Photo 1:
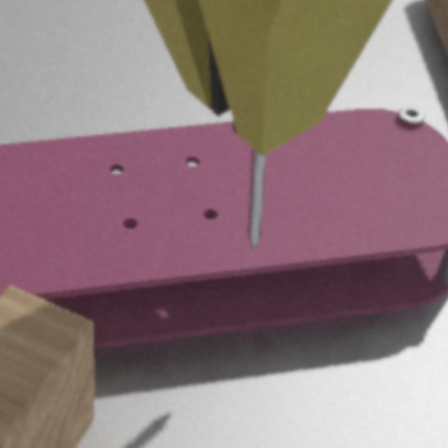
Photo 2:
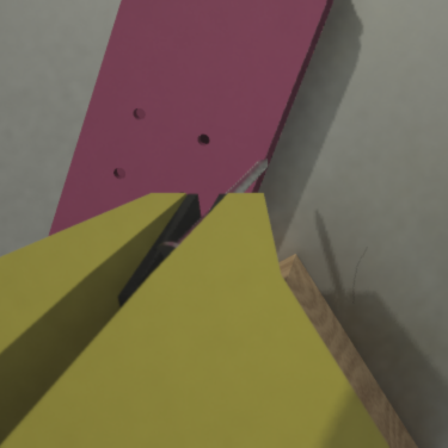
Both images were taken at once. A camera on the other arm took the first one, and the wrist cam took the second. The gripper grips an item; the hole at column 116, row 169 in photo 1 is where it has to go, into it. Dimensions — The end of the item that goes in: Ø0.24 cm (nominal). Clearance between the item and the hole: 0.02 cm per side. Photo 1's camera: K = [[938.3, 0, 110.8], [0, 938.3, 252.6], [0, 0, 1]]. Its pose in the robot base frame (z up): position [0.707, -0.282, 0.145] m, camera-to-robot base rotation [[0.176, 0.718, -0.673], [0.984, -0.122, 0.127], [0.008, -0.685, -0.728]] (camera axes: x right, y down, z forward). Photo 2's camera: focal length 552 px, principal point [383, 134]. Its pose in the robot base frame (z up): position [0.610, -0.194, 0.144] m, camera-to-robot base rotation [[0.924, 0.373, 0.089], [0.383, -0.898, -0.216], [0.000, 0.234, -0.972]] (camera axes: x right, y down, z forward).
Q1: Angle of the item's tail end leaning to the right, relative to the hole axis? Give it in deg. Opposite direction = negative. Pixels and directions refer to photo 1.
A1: -4

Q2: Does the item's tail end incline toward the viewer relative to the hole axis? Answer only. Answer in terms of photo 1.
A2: no

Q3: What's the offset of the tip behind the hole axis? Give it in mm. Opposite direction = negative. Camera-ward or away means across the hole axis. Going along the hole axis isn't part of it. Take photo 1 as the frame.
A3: -25.2

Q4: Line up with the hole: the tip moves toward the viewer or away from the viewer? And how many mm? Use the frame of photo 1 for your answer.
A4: away, 25.2 mm
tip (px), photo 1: [253, 250]
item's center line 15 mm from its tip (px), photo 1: [257, 184]
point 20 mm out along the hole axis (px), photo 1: [118, 88]
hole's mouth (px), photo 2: [119, 173]
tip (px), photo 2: [266, 159]
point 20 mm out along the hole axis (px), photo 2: [73, 203]
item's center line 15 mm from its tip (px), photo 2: [244, 182]
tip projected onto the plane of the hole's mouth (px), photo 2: [272, 152]
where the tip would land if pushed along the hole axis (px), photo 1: [249, 272]

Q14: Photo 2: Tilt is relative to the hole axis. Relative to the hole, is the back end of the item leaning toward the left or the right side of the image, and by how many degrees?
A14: Toward the left side, 5 degrees

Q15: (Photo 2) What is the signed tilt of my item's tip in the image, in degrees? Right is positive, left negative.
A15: 5°
